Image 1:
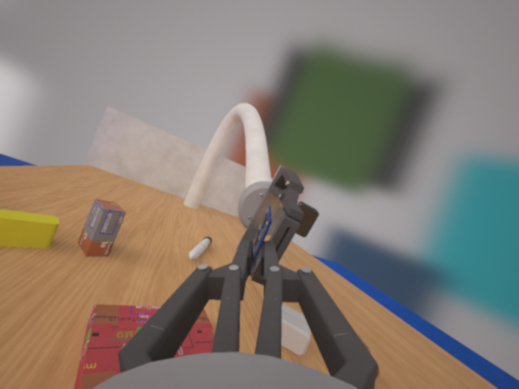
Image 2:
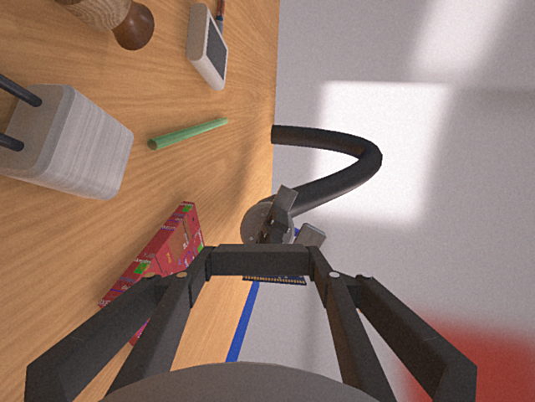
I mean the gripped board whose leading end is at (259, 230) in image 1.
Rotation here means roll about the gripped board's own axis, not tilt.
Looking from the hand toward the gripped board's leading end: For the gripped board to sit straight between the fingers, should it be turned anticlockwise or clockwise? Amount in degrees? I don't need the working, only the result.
21° anticlockwise
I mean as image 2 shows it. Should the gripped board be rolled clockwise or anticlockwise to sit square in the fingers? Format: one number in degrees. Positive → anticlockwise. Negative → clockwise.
-21
